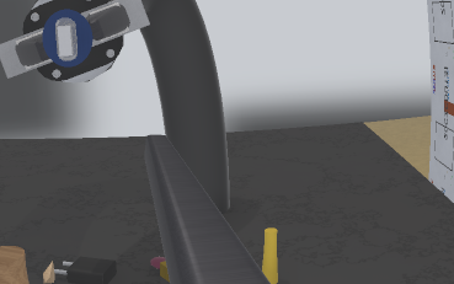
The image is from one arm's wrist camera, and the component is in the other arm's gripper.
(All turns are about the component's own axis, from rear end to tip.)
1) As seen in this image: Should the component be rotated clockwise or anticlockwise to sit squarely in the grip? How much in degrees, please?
anticlockwise, 16°
